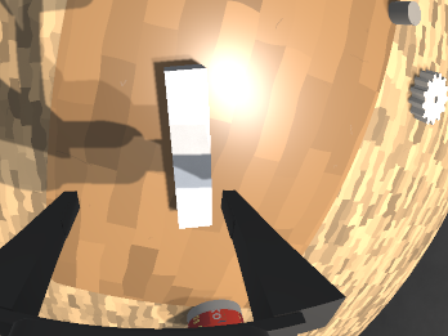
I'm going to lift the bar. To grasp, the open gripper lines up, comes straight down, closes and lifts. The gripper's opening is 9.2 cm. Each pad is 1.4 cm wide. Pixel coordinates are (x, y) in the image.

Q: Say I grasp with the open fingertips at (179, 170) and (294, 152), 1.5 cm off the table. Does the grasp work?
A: No
